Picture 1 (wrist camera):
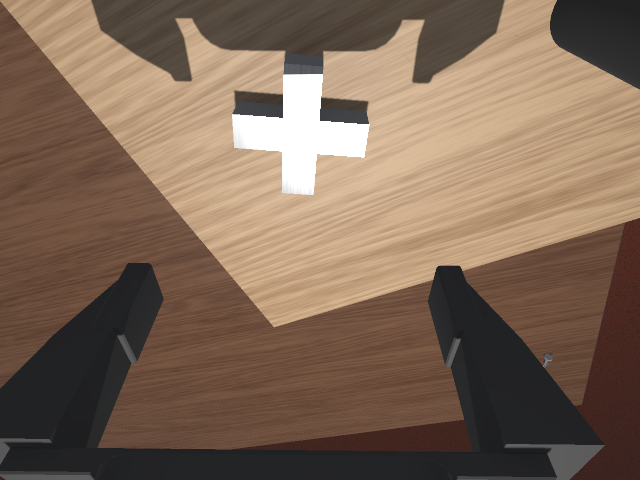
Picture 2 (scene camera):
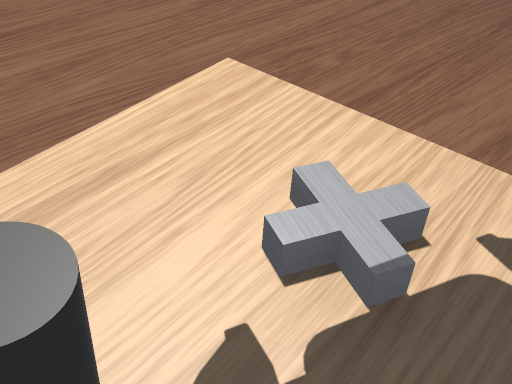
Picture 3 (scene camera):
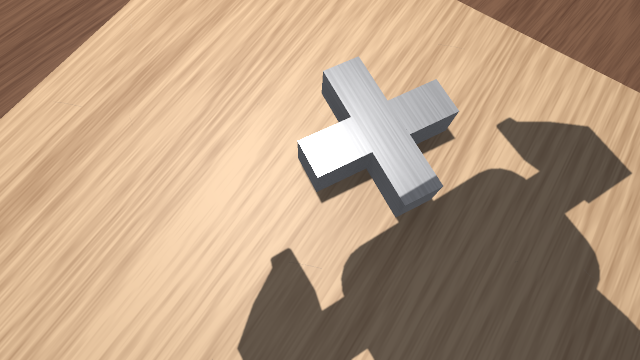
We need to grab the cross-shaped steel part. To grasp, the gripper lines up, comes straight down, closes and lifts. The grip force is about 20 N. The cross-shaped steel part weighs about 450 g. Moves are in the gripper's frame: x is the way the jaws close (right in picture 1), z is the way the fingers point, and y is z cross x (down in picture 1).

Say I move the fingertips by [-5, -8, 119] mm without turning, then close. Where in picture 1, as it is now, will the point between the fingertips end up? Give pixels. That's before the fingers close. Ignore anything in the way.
[296, 132]

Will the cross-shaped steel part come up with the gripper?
Yes.
